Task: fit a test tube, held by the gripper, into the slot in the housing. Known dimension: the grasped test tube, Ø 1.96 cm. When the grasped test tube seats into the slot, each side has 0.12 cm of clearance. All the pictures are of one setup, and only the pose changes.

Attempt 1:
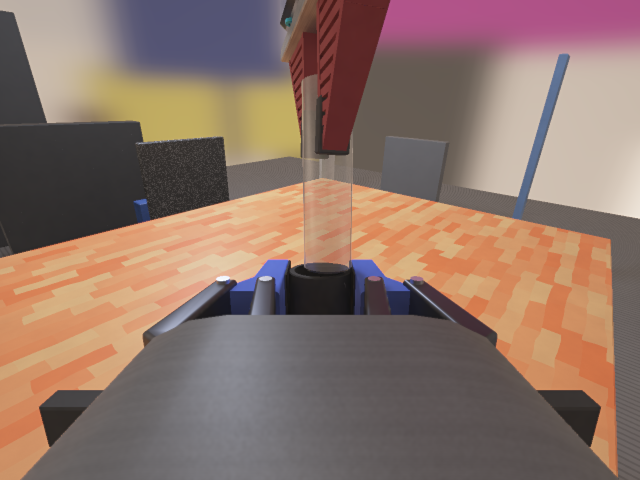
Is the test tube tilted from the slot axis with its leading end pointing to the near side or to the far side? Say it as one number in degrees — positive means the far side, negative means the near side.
0
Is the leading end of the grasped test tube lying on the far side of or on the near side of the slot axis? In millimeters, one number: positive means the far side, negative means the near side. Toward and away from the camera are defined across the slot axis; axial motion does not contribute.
-3.6
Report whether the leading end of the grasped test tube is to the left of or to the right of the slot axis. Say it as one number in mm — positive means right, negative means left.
3.3

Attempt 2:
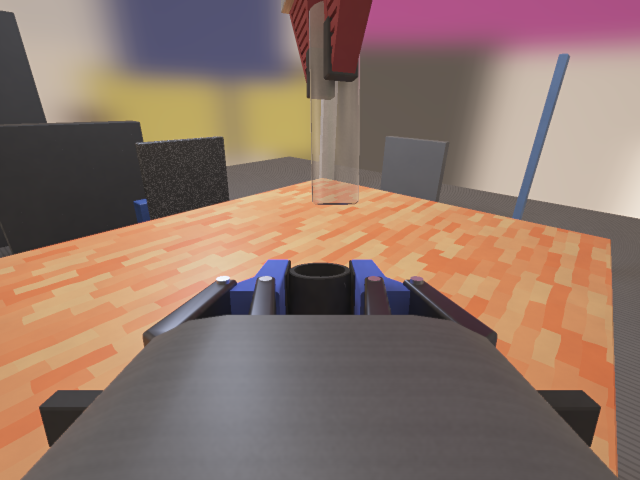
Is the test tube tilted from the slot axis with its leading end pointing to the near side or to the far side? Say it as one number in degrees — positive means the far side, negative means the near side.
0
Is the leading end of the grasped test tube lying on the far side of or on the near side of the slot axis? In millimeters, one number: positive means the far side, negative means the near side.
1.9
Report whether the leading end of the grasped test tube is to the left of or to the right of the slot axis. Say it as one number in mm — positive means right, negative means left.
6.6

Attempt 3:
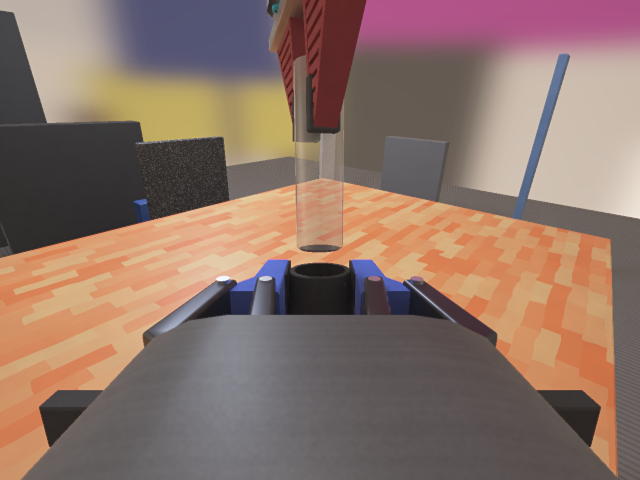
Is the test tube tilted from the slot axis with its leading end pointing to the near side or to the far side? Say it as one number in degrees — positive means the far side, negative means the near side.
0
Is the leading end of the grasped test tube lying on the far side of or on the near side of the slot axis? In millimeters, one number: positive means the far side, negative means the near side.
0.0
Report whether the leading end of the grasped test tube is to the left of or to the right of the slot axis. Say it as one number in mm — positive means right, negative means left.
0.0

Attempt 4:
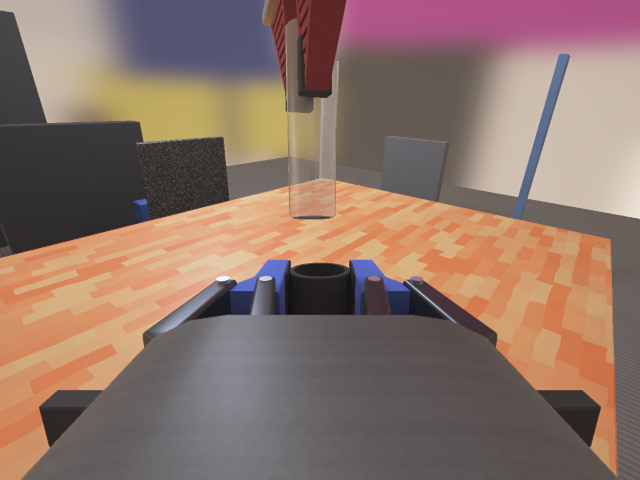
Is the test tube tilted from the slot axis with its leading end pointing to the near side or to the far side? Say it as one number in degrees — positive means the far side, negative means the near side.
0
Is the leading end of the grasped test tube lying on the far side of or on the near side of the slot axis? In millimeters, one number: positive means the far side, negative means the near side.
1.6
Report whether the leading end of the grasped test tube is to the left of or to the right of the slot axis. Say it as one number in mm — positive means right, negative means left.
-2.9

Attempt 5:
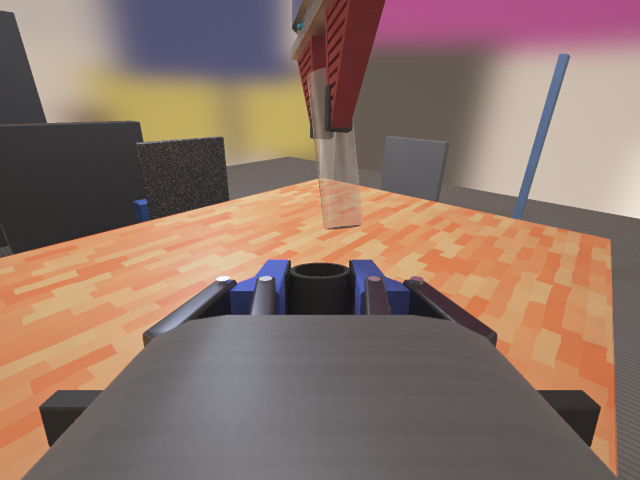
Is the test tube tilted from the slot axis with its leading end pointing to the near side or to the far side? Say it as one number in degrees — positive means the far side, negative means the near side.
-3
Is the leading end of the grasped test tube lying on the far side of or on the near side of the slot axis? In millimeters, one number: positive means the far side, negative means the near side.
25.6
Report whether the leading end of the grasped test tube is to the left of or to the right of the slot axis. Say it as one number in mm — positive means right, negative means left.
10.8
